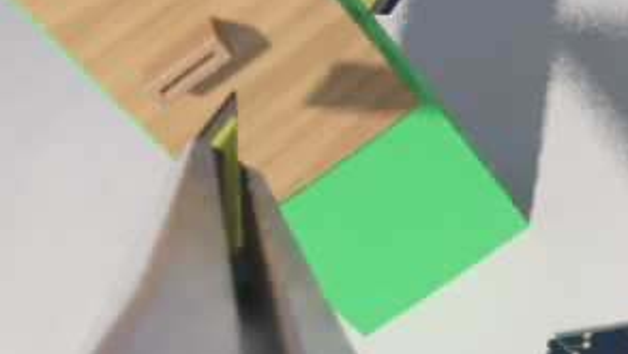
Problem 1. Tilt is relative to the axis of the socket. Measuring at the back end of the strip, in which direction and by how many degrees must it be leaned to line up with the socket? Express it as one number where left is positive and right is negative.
-6°

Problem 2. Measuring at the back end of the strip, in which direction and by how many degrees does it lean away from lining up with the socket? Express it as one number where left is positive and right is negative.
+6°

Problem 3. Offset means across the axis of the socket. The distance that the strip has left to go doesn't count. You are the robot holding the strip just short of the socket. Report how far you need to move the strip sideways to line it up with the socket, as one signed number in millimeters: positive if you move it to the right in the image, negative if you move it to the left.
-2.4 mm

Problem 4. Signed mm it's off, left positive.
-2.4 mm

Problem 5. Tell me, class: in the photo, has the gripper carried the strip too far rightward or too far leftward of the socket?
It has carried it too far rightward.

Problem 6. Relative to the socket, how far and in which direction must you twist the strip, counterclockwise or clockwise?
Twist it 16° clockwise.

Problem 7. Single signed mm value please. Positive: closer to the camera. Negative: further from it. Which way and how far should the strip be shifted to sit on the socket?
1.4

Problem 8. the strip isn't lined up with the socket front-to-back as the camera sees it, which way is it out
back, away from the camera

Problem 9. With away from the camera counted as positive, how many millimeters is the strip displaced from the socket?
1.4 mm

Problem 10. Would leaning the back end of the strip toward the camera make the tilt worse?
Yes

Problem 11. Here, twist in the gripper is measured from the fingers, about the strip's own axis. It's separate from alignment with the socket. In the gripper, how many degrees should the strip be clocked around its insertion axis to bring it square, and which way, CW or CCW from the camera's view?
4° CCW
